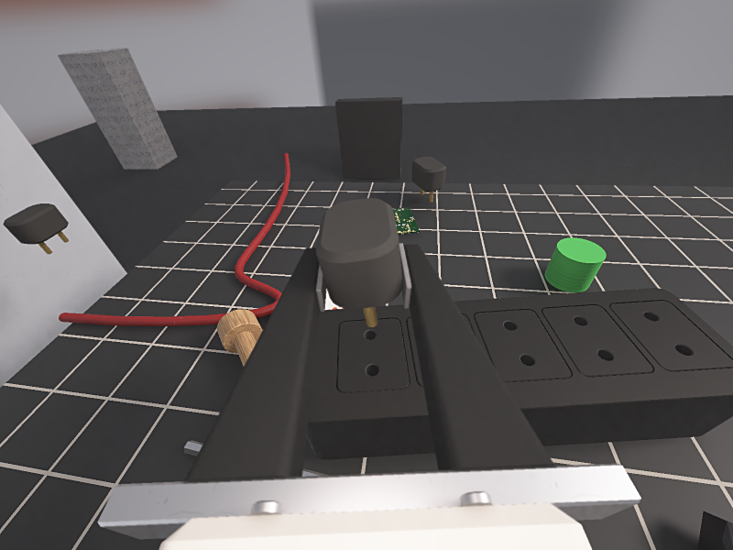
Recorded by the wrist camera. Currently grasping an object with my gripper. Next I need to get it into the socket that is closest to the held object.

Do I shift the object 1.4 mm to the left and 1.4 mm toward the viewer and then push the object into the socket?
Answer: Not yet. Tilt the object's top 4.8 deg to the right and 2.5 deg toward the viewer, pivoting on its tip. Then make that move, and guide it straight in.
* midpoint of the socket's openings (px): (371, 351)
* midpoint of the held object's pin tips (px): (371, 305)
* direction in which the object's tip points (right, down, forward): [0.14, 0.77, 0.62]
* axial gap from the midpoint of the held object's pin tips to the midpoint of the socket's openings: 28.5 mm
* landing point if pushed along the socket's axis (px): (374, 348)
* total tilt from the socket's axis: 5.4 deg
